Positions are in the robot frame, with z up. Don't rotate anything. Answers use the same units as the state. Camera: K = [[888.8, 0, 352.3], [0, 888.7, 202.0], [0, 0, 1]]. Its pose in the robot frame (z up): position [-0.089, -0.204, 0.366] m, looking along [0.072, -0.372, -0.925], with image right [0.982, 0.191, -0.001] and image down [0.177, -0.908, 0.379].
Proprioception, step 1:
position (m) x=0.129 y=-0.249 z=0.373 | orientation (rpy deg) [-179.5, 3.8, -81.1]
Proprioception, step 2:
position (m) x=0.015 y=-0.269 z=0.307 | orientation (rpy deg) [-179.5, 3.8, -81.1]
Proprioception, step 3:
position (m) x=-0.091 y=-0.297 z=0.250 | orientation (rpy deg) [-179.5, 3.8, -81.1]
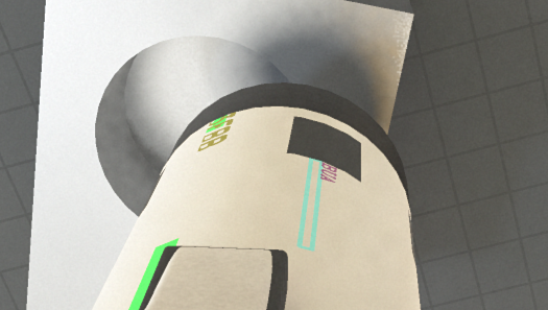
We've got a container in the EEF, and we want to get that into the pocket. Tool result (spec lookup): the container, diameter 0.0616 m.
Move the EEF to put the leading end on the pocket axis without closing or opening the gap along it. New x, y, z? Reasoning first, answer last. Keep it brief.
Now at x=-0.091 y=-0.297 z=0.250
Move by x=-0.026 y=-0.002 z=0.000
x: -0.091 - 0.026 = -0.117
y: -0.297 - 0.002 = -0.299
z: 0.250 + 0.000 = 0.250
=> x=-0.117 y=-0.299 z=0.250

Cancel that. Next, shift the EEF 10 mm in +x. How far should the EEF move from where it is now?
x=0.010 y=0.000 z=0.000

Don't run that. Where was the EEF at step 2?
x=0.015 y=-0.269 z=0.307
